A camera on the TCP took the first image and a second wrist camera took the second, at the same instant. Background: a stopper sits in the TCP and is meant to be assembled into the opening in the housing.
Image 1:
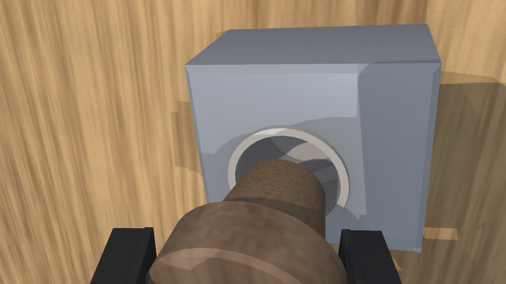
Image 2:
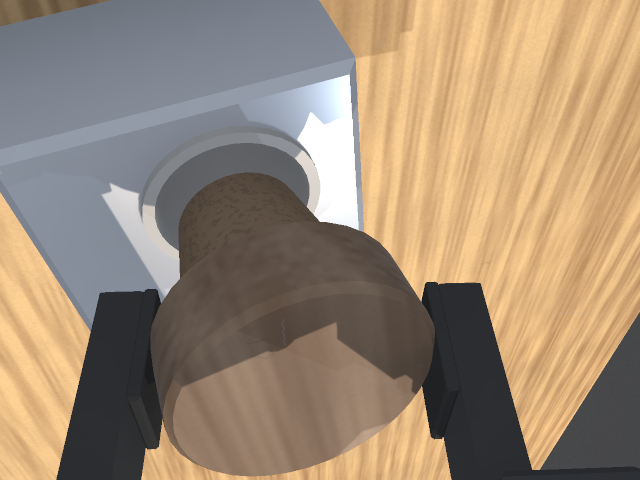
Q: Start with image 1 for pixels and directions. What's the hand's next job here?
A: Tilt the stopper's tail end 7° toward the viewer, pivoting on its leading end. Then slide it straight in.
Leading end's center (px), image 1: [282, 193]
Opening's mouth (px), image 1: [286, 183]
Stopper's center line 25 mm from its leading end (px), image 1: [254, 273]
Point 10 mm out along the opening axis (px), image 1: [278, 206]
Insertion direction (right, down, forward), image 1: [0.25, -0.46, 0.85]
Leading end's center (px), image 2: [240, 225]
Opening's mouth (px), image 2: [234, 206]
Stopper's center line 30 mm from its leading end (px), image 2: [293, 355]
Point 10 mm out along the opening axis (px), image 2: [247, 246]
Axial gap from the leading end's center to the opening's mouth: 4.7 mm
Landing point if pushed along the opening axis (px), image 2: [234, 206]
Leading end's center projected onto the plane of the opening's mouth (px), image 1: [286, 183]
